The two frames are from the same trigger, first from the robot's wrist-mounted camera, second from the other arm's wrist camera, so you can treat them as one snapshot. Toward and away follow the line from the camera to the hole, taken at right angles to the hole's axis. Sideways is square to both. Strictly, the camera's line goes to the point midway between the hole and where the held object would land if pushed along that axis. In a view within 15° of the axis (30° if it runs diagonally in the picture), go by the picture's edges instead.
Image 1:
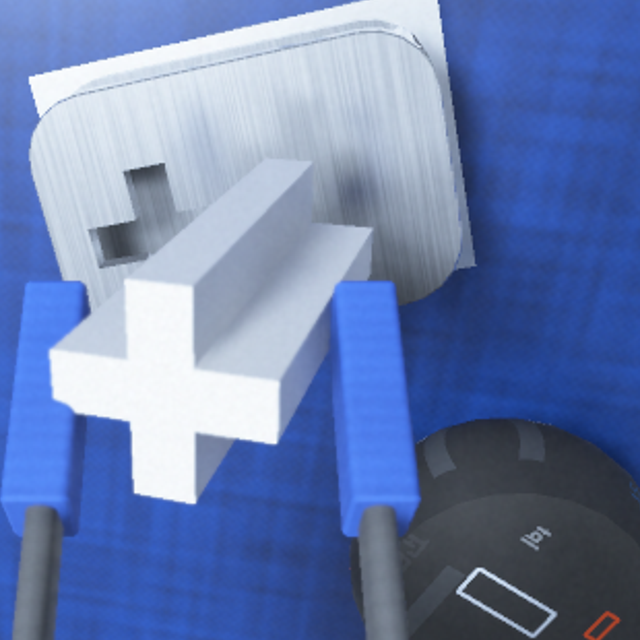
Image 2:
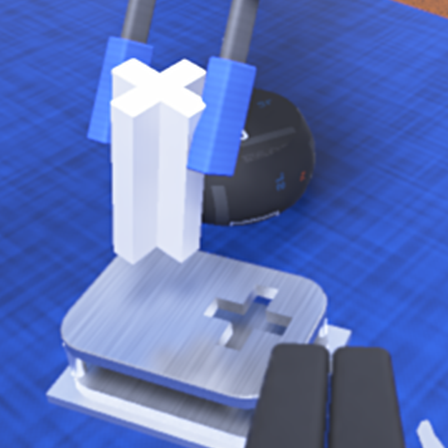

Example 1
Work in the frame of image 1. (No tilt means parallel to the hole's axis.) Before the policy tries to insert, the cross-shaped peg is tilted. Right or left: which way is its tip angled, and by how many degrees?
Right, 10 degrees
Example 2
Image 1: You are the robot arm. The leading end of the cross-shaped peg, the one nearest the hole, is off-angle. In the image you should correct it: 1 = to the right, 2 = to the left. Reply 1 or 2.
2
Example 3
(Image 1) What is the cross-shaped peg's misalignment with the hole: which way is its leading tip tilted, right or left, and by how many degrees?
Right, 10 degrees
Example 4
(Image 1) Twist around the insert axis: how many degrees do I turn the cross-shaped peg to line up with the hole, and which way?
13°, counterclockwise
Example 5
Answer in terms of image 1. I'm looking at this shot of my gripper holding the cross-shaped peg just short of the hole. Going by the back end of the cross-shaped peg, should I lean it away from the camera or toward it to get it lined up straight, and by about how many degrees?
Toward the camera, 5°
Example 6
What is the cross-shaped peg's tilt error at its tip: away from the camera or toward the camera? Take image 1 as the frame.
The tip is off by 5° toward the camera.
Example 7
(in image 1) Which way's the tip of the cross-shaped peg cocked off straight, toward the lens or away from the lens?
Toward
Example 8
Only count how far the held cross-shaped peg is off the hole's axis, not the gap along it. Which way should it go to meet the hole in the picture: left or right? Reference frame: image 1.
Left
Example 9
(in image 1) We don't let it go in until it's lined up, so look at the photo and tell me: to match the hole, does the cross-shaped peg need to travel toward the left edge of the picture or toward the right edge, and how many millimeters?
Toward the left edge, 22.1 mm
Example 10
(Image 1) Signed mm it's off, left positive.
-22.1 mm
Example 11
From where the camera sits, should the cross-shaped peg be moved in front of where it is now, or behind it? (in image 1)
behind
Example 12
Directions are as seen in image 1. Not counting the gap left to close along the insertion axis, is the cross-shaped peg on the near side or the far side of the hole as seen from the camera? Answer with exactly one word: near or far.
near
